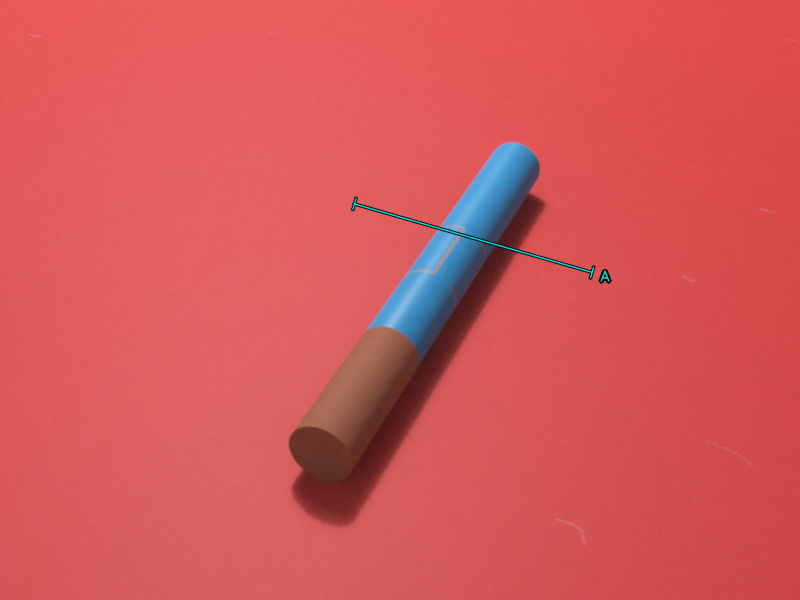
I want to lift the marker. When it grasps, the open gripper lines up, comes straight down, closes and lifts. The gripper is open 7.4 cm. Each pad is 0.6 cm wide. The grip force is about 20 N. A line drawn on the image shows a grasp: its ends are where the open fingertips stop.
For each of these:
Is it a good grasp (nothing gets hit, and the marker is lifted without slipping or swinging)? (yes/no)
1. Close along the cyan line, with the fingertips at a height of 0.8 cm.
yes
